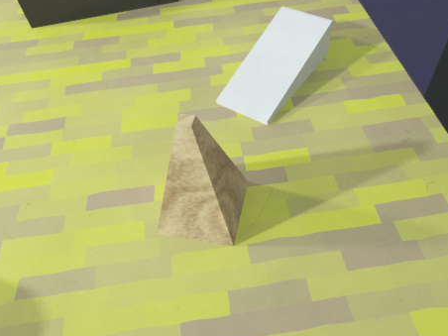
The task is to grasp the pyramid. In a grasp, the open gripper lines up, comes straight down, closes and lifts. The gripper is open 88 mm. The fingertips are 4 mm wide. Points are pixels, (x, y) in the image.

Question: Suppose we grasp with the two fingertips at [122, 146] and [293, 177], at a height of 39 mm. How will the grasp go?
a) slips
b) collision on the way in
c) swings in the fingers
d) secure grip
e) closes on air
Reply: d
